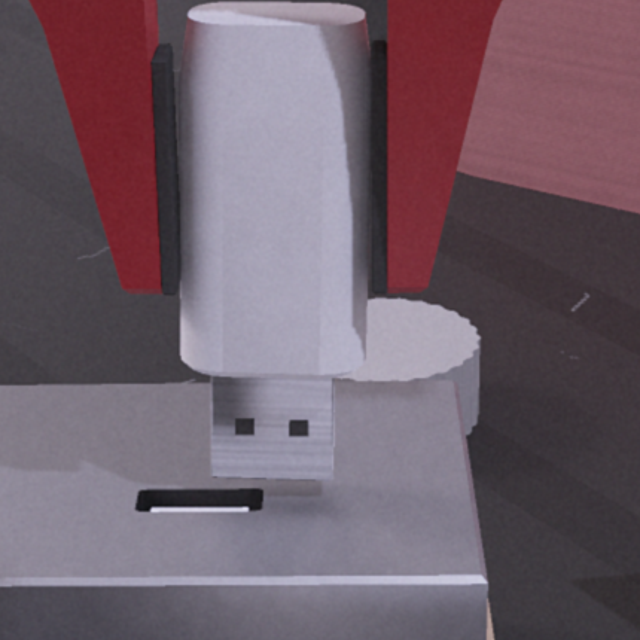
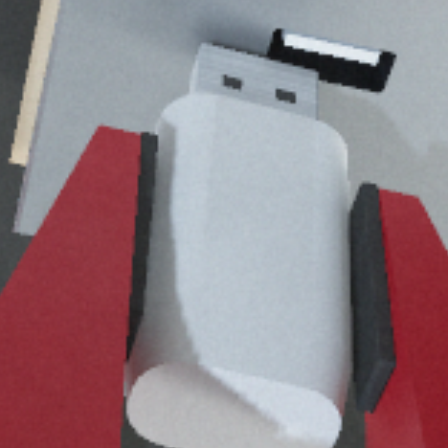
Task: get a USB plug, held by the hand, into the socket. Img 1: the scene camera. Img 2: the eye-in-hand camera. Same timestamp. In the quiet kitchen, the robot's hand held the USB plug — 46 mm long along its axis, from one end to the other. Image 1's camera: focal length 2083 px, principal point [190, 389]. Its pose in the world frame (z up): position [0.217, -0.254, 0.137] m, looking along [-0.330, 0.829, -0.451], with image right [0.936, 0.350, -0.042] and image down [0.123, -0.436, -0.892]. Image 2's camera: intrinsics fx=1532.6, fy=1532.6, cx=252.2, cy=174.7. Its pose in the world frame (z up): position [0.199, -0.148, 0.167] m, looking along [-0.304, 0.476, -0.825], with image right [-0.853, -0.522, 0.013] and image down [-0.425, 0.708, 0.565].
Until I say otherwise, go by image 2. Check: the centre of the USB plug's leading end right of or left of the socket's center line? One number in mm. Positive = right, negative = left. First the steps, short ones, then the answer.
Leading end at [254, 74], socket at [329, 61]
Gap along the axis ≈ 2.2 mm
Pushed straight in, it lands at [254, 61]
Its miss has a component of 75.0 px left
Scale that way ≈ 10.02 px/mm
Offset = 75.0 / 10.02 = 7.5 mm
Answer: -7.5
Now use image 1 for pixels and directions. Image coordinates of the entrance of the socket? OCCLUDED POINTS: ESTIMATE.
[199, 499]
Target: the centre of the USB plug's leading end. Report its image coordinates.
[272, 470]
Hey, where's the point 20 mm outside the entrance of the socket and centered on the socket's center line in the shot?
[192, 311]
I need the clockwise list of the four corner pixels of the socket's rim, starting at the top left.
[138, 489], [263, 488], [262, 510], [134, 511]
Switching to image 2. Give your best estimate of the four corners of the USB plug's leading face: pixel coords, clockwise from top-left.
[201, 40], [319, 71], [306, 106], [190, 77]
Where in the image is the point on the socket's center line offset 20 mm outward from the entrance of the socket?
[337, 186]
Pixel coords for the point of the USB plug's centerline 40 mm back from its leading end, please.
[237, 362]
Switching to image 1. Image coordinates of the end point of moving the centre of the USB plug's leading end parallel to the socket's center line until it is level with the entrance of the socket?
[272, 490]
